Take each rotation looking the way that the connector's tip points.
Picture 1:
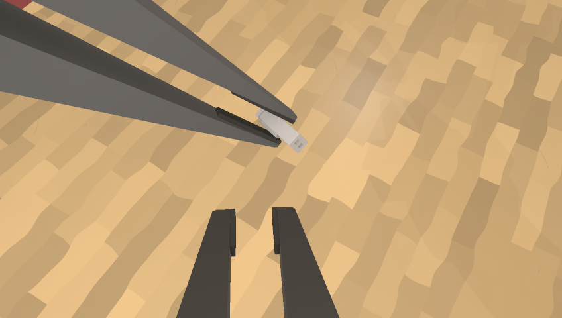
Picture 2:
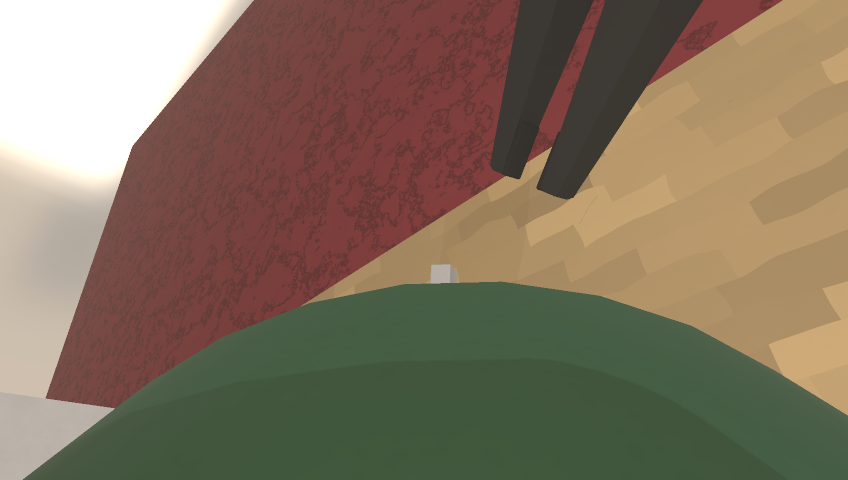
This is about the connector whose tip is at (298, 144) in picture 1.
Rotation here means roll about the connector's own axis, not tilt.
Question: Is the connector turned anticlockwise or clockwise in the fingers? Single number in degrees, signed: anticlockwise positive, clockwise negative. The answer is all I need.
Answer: 17.2
